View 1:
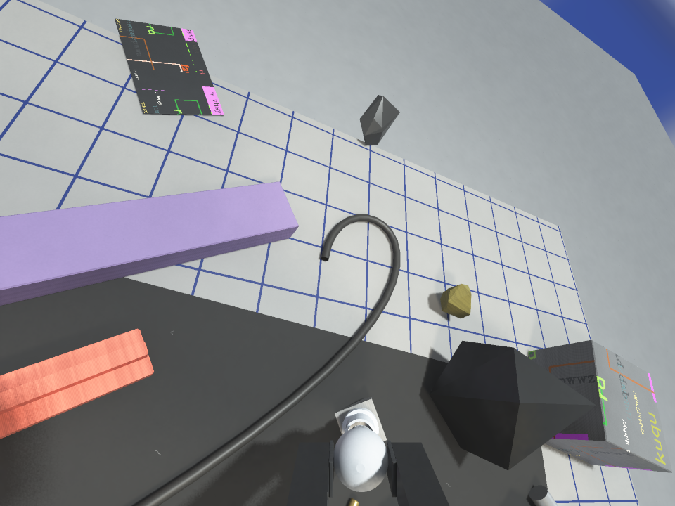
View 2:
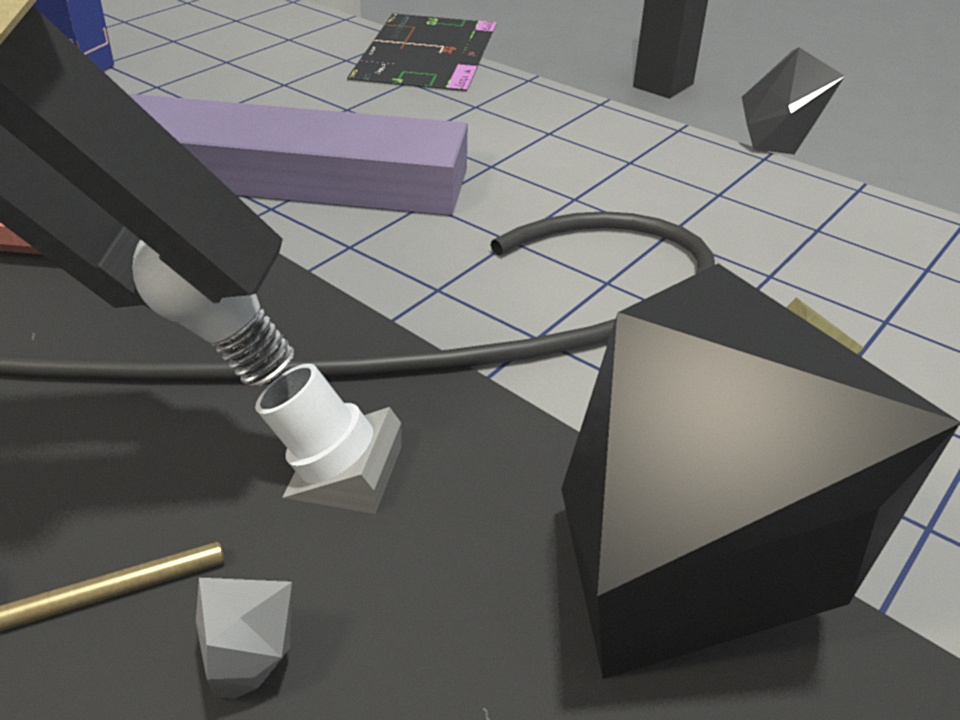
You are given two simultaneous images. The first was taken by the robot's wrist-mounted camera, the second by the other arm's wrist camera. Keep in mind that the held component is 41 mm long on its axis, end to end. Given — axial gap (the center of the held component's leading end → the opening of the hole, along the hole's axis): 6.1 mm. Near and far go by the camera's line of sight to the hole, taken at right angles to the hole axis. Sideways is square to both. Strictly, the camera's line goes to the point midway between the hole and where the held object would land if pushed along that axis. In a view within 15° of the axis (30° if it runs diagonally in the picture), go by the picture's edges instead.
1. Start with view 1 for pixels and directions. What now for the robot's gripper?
It's lined up and straight, so push it straight in.
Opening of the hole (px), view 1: [360, 436]
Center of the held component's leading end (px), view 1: [360, 439]
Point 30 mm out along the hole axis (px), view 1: [360, 454]
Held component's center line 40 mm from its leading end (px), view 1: [360, 467]
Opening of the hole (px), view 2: [285, 388]
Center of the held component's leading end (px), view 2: [270, 368]
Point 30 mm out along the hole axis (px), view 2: [205, 288]
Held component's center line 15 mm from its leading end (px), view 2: [230, 318]
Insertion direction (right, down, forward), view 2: [0.49, 0.74, 0.46]
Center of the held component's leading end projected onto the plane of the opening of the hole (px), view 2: [286, 387]
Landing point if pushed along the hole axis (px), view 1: [360, 435]
